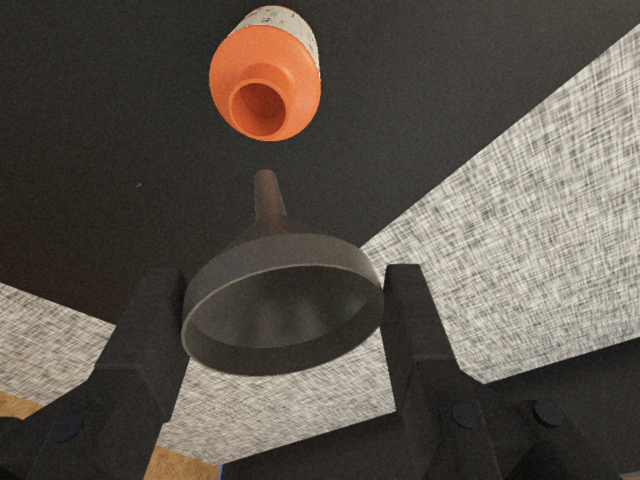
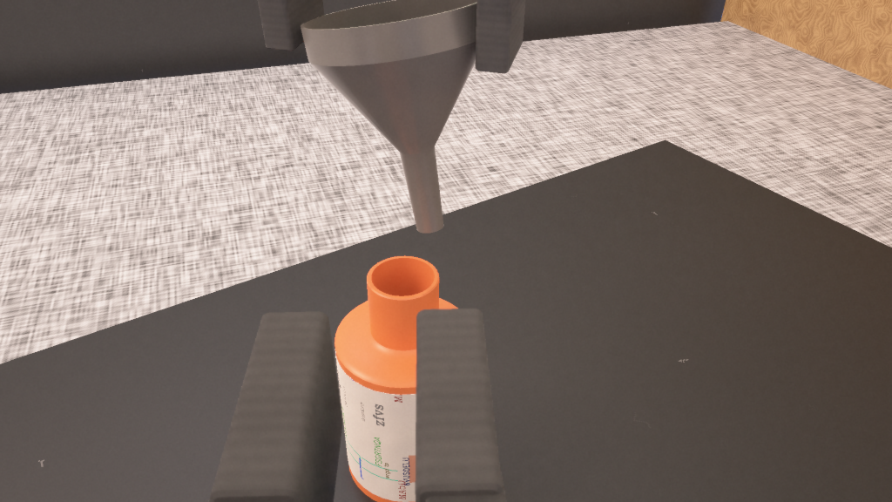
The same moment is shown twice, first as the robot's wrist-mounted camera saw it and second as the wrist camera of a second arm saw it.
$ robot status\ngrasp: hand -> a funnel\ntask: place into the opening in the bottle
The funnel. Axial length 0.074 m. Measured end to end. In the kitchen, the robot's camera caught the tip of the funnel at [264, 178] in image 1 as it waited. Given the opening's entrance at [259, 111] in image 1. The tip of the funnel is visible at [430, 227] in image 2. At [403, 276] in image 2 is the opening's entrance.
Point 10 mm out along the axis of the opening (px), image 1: [255, 121]
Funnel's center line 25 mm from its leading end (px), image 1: [271, 216]
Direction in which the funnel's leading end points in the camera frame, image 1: [-0.21, -0.69, 0.69]
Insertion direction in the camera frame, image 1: [-0.03, -0.64, 0.77]
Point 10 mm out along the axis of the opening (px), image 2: [402, 250]
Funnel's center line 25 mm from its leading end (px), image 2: [419, 161]
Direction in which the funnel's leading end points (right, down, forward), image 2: [0.14, 0.88, 0.45]
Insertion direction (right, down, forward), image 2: [-0.01, 0.82, 0.57]
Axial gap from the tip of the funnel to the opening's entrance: 0.001 m
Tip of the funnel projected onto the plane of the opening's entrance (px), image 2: [430, 229]
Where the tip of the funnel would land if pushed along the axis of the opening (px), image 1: [265, 177]

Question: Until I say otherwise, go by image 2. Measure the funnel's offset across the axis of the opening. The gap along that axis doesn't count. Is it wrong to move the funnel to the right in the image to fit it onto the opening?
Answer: Yes

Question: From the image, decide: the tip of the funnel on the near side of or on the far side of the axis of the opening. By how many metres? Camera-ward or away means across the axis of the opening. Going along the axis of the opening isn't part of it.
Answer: 0.027 m to the far side

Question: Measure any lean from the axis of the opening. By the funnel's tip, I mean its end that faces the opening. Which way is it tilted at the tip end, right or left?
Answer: right

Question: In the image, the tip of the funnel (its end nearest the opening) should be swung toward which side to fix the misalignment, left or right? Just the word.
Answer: left

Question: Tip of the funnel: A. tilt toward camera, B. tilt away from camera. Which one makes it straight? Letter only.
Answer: B

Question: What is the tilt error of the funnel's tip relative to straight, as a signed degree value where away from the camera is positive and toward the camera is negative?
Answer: -8.4°
